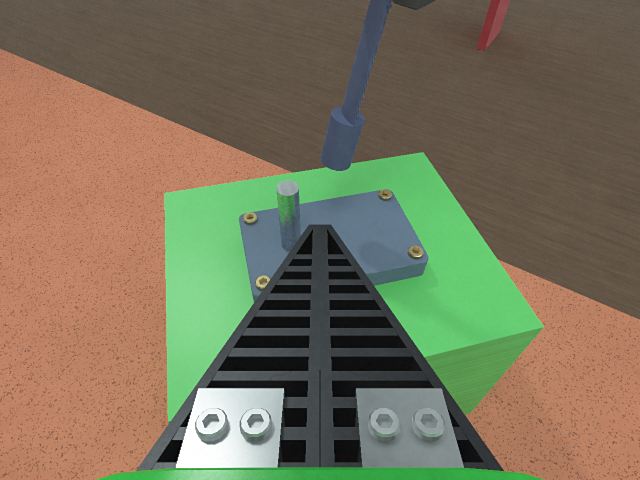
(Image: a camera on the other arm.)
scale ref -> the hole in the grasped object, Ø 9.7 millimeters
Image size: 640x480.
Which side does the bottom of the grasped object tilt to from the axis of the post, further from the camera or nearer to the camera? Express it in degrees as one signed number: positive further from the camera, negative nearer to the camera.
-1
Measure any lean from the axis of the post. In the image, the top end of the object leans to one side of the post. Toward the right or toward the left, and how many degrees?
Toward the right, 11°
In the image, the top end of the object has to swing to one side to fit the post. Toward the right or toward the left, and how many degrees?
Toward the left, 11°
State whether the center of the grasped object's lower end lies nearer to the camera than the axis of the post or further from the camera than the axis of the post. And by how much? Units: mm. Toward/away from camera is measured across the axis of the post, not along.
further, 15 mm
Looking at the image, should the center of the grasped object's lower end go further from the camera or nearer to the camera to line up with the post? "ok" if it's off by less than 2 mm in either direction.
nearer
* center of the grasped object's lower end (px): [335, 161]
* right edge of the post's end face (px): [298, 188]
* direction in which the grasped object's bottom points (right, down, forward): [-0.20, 0.66, 0.73]
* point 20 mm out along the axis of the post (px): [284, 146]
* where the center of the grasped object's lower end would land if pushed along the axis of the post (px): [335, 163]
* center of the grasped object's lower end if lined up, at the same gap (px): [287, 185]
